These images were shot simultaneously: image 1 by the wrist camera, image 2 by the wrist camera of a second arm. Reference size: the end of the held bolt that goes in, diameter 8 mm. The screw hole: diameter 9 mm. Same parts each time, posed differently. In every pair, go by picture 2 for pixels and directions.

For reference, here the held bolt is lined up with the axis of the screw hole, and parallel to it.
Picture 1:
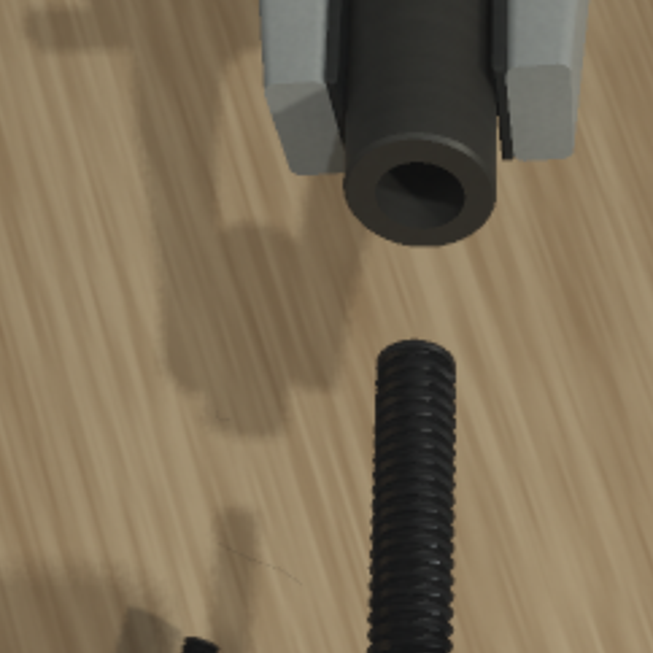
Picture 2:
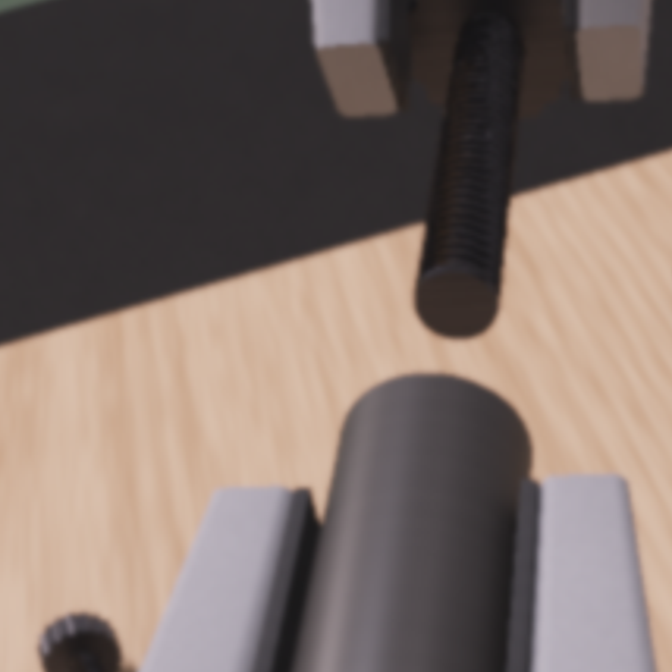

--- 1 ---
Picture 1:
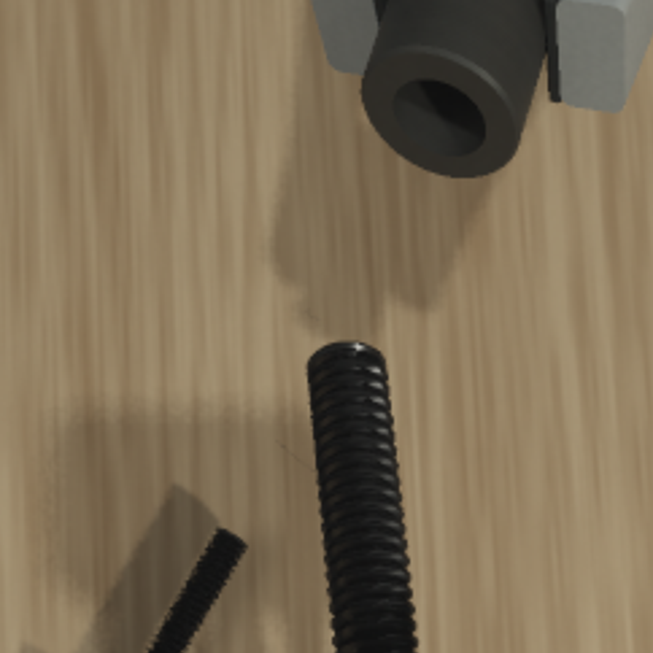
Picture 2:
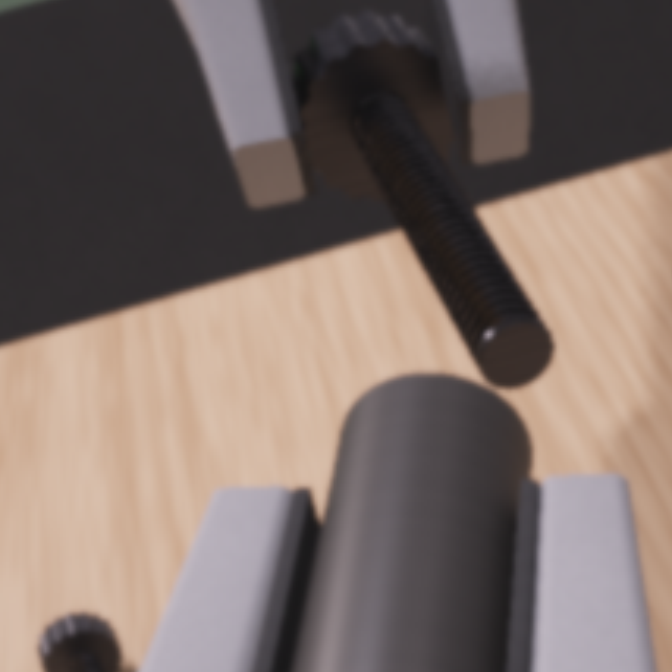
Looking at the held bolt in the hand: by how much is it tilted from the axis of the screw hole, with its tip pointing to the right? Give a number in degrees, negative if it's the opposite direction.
21

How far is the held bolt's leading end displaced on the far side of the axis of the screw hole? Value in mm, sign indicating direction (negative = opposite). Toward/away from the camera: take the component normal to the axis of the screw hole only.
6.7

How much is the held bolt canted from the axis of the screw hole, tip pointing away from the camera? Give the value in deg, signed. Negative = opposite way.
-5
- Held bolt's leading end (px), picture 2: [517, 357]
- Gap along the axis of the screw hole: 21.7 mm

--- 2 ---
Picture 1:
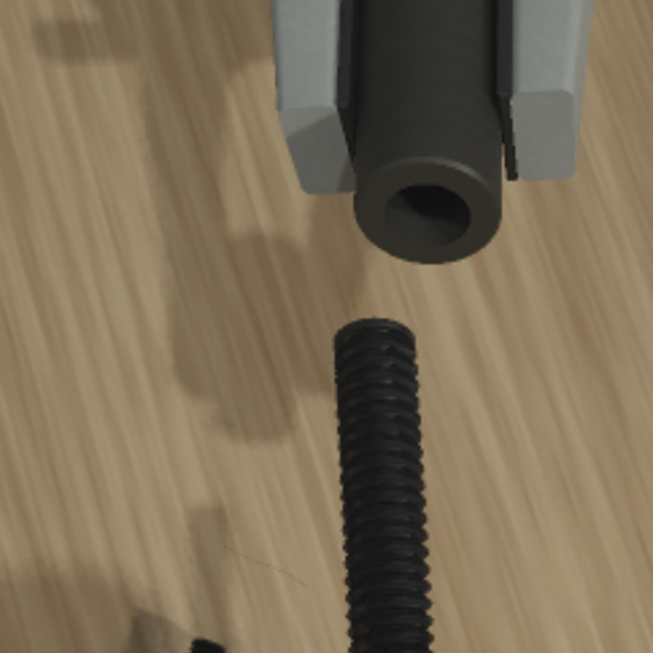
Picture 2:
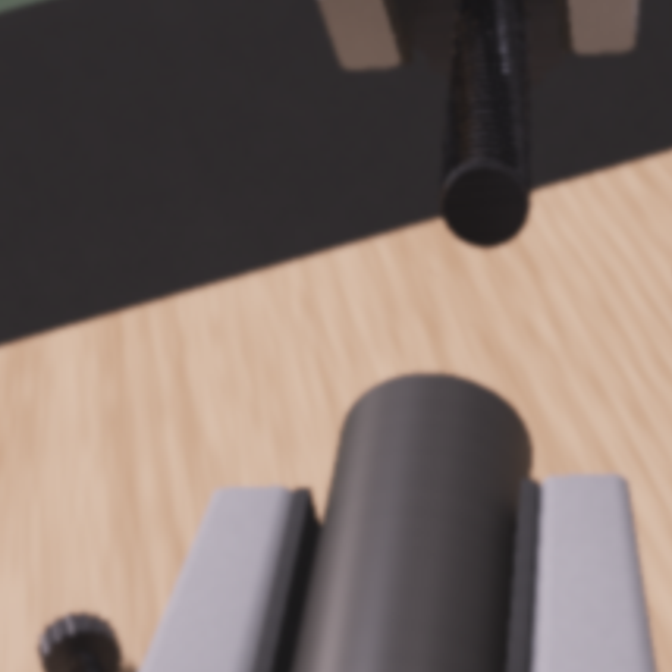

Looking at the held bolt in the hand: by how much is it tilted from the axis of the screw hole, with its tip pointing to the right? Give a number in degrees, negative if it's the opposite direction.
2

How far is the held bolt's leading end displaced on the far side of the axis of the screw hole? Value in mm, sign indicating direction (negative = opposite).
-9.1

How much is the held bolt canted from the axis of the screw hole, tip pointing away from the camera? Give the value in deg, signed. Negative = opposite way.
-7
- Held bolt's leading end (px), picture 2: [484, 208]
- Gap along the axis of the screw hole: 20.4 mm

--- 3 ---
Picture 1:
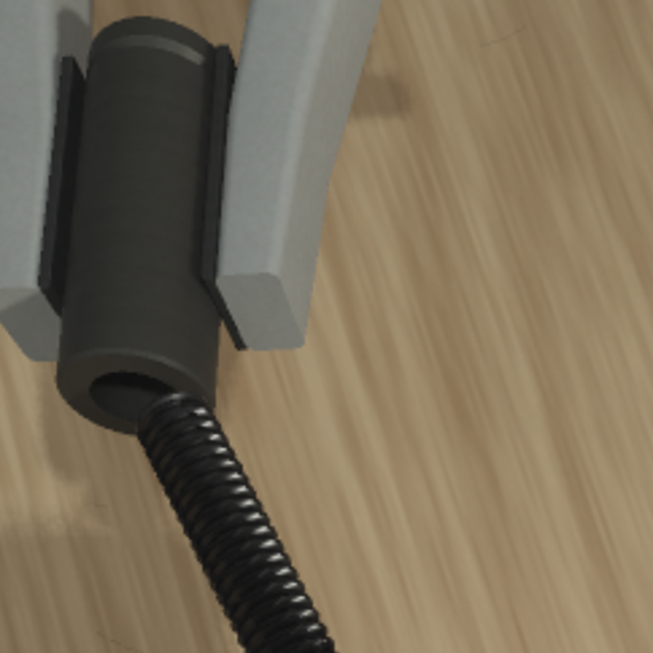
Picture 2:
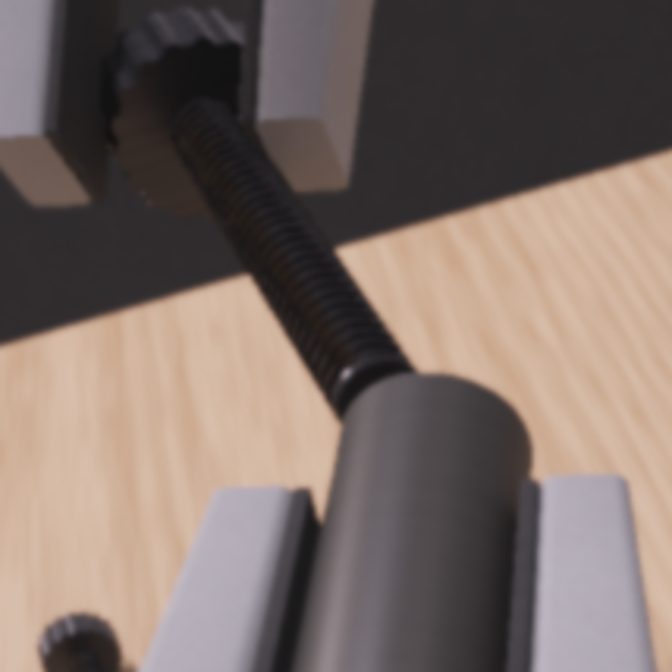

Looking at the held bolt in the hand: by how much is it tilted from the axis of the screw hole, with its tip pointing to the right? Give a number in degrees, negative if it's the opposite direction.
27

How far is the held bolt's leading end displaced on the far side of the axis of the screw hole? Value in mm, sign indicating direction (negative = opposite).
-0.7

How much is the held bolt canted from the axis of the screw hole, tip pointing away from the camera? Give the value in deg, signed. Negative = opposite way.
-7
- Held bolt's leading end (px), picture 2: [380, 399]
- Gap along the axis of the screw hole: 3.7 mm

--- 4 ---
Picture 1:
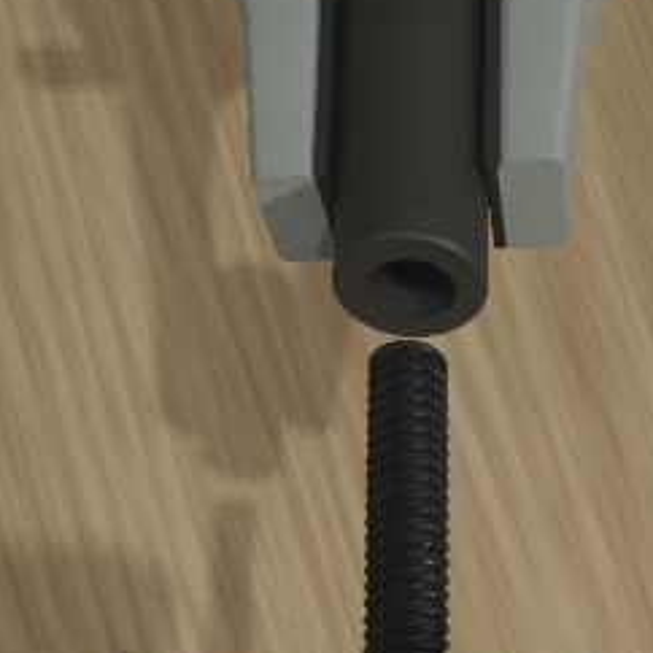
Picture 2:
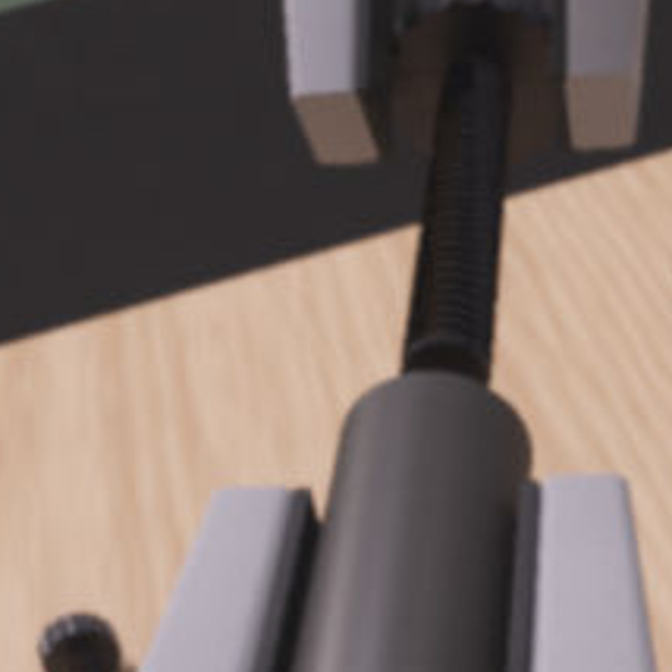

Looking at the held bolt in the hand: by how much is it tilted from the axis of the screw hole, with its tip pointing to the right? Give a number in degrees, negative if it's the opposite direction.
1

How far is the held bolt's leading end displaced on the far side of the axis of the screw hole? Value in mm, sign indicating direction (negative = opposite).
-0.4

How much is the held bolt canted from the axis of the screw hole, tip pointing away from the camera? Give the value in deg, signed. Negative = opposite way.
0
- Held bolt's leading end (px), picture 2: [445, 378]
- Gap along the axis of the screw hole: 8.3 mm
